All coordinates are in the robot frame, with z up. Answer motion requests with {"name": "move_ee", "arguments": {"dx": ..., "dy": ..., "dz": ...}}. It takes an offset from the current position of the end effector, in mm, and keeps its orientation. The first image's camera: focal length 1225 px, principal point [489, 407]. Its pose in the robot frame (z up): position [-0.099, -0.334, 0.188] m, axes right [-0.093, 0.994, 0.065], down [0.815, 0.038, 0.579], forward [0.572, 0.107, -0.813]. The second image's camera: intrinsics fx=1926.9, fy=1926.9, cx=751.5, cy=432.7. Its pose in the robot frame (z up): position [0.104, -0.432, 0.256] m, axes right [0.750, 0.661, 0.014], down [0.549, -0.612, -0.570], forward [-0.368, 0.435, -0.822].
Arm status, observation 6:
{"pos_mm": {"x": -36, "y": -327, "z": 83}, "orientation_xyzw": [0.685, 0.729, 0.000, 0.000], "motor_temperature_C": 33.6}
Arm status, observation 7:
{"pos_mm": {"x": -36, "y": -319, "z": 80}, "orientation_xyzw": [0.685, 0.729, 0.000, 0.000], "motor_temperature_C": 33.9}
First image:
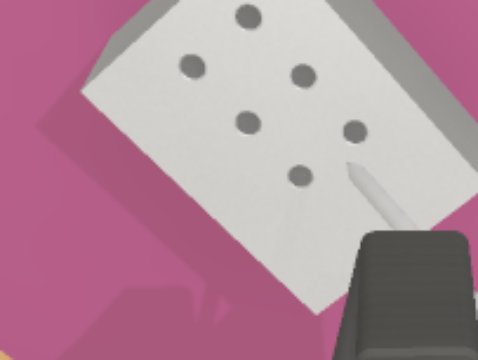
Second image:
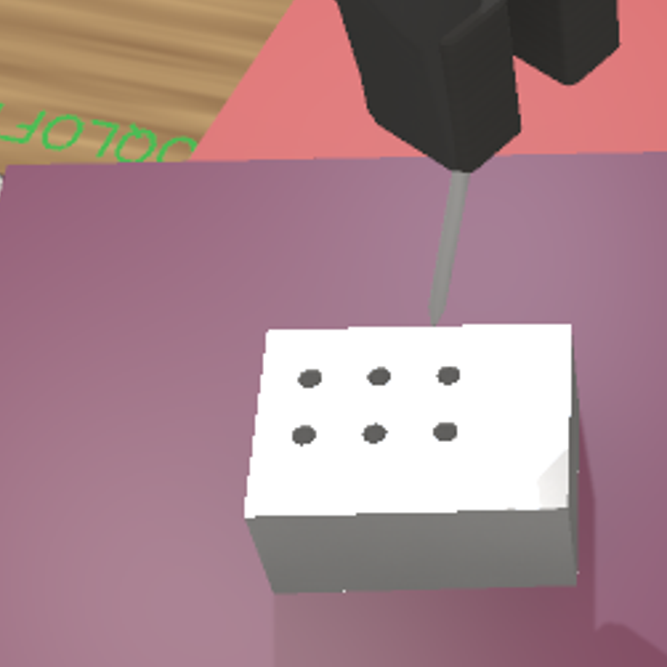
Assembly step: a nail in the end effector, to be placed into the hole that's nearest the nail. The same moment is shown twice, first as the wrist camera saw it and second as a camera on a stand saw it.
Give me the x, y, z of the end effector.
{"x": -36, "y": -319, "z": 80}
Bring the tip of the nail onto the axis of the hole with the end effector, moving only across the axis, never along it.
{"name": "move_ee", "arguments": {"dx": 1, "dy": 1, "dz": 0}}
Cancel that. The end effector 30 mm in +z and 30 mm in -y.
{"name": "move_ee", "arguments": {"dx": 0, "dy": -30, "dz": 30}}
